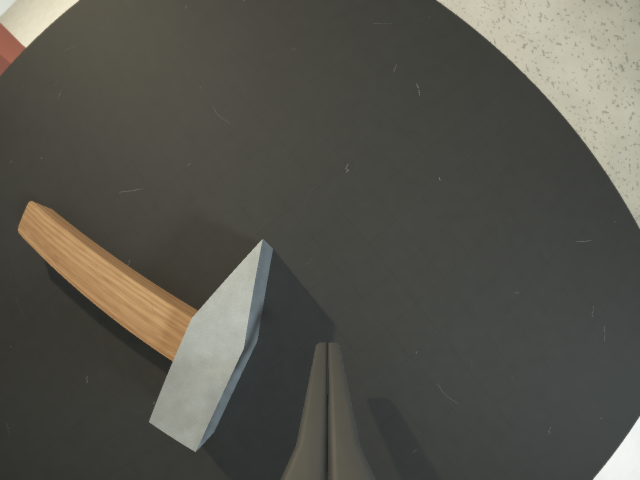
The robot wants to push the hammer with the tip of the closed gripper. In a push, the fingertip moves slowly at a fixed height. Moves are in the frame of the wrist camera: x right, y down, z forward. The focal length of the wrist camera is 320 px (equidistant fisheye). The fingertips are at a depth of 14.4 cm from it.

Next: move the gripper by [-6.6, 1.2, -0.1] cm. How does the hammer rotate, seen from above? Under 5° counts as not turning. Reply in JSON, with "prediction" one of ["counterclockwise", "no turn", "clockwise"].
{"prediction": "no turn"}

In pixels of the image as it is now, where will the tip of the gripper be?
[195, 362]
